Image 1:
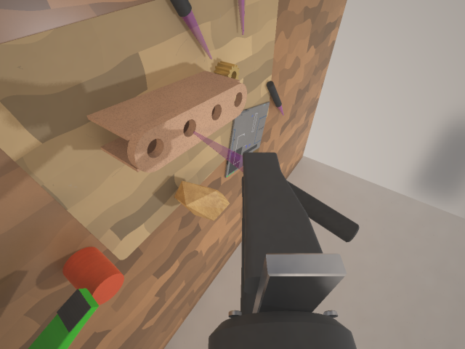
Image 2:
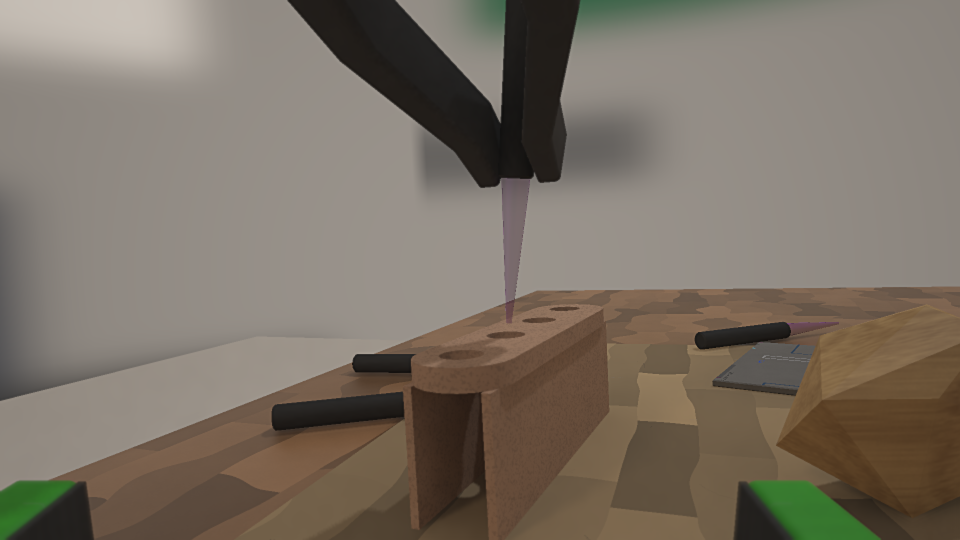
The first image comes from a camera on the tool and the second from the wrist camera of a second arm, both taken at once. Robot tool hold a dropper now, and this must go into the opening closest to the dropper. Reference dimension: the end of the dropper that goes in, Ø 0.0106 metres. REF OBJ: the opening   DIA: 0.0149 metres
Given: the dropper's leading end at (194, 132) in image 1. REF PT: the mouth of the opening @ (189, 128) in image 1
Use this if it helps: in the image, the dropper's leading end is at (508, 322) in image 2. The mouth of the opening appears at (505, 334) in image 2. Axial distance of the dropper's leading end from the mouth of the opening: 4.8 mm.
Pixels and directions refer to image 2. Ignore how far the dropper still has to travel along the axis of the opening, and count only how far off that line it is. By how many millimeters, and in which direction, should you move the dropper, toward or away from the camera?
1.3 mm away from the camera

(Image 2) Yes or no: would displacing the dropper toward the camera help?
No

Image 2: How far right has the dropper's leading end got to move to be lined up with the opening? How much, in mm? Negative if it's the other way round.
-1.4

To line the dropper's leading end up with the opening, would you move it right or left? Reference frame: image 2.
left

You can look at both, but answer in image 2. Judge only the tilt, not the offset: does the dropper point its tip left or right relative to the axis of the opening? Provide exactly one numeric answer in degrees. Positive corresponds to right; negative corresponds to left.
-5.4

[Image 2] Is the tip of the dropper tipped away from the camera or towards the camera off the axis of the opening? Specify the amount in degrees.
away, 5.8°

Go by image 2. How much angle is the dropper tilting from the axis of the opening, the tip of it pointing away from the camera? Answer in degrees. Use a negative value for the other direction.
5.8
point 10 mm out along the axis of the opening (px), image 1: (199, 132)
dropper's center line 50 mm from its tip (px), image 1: (243, 163)
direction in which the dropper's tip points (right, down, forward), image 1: [-0.78, -0.52, 0.35]
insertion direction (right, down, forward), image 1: [-0.82, -0.40, 0.41]
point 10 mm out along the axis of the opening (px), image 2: (504, 308)
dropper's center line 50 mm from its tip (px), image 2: (515, 189)
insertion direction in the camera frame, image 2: [0.05, 1.00, 0.06]
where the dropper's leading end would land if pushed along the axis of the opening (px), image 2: (509, 335)
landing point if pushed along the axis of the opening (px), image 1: (189, 130)

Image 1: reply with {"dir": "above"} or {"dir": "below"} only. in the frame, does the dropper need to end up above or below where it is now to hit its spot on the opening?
{"dir": "above"}

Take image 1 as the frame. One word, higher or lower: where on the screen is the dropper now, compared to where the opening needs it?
lower

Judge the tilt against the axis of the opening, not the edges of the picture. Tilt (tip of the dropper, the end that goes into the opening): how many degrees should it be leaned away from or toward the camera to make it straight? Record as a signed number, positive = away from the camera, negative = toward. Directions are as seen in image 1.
2.4°

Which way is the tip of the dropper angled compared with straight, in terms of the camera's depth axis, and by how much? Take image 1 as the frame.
Toward the camera, 2.4°
